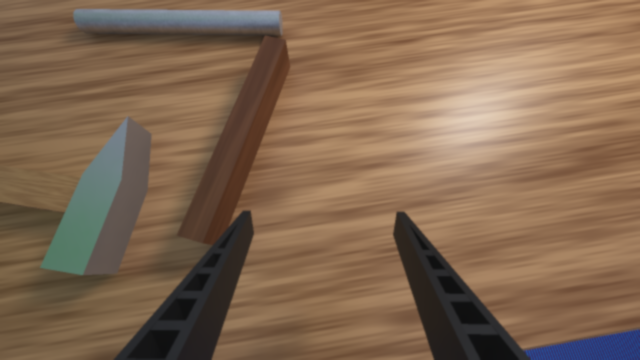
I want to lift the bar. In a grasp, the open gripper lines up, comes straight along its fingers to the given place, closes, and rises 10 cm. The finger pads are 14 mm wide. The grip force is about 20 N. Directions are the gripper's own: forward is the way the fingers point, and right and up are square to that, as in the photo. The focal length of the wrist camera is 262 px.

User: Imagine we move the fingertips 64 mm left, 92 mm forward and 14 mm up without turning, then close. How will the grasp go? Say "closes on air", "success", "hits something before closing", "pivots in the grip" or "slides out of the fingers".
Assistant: success

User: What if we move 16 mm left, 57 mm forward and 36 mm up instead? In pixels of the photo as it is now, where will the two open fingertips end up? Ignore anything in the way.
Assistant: (243, 120) and (354, 121)

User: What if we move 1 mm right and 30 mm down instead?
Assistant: (261, 267) and (389, 268)

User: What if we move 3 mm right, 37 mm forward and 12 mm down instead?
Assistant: (273, 202) and (383, 203)

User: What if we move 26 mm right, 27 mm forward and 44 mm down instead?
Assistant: (309, 252) and (415, 253)

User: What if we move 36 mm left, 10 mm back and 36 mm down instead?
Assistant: (187, 289) and (321, 290)

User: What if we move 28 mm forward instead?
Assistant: (264, 193) and (383, 194)

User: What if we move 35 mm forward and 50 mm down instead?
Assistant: (273, 250) and (373, 250)
